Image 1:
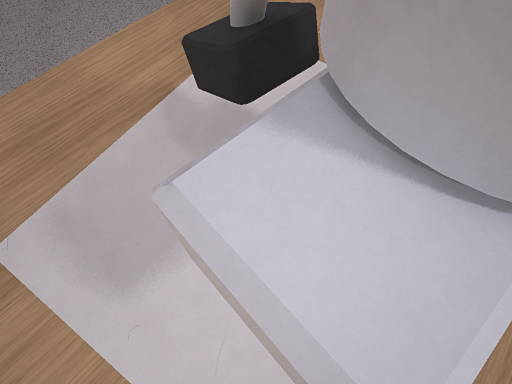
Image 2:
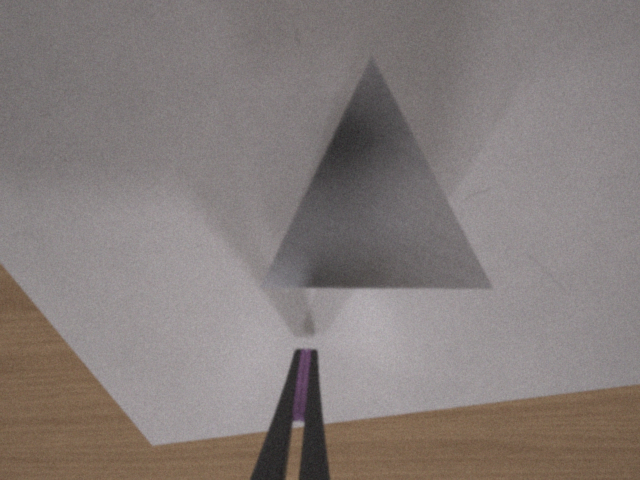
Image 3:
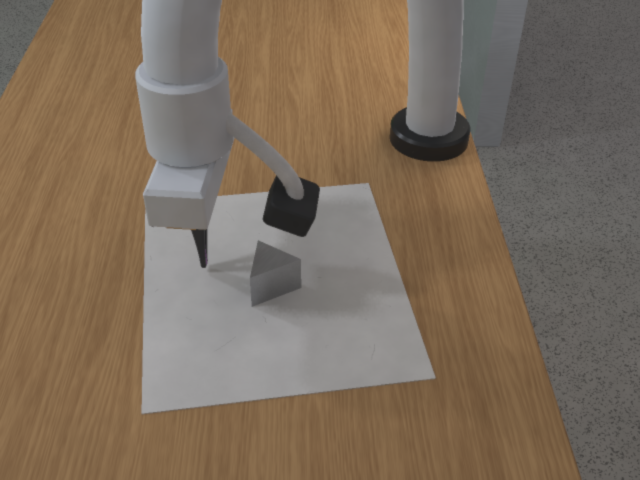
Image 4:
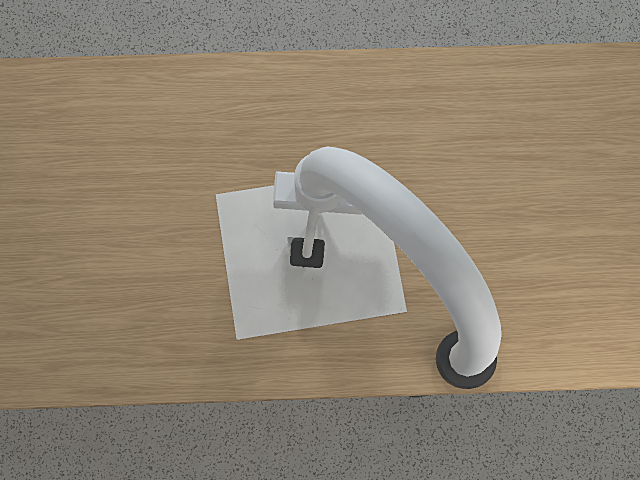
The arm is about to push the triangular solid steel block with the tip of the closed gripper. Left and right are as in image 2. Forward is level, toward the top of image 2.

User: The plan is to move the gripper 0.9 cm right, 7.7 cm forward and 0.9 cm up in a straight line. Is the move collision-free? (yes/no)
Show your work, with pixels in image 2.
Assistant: Path of the gripper's tip: [306, 352] to [333, 155]
Height above the table: 0.6 cm to 1.5 cm
After 4.8 cm, a finger hits the triangular solid steel block at [301, 287].
Answer: no
